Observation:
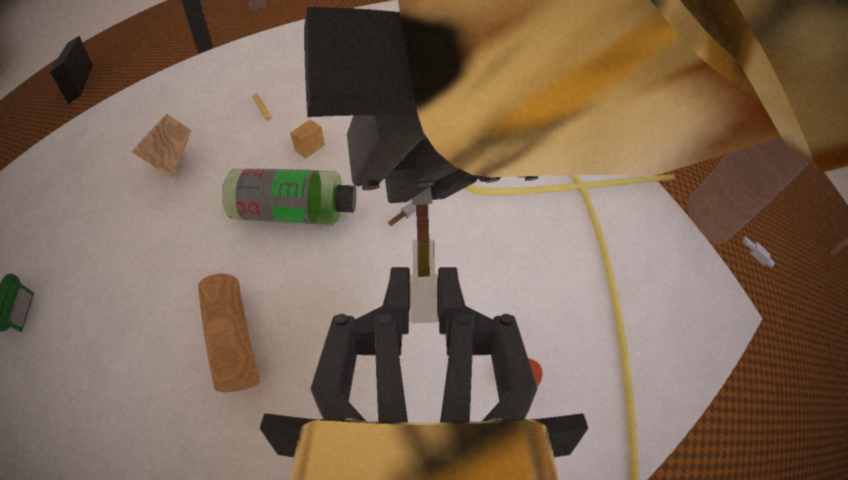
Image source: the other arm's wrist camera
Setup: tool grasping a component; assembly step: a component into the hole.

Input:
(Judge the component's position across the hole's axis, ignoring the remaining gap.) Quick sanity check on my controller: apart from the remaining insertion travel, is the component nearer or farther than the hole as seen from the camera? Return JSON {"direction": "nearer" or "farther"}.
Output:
{"direction": "nearer"}
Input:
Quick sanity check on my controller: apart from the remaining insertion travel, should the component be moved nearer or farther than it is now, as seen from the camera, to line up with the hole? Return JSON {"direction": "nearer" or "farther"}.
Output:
{"direction": "farther"}
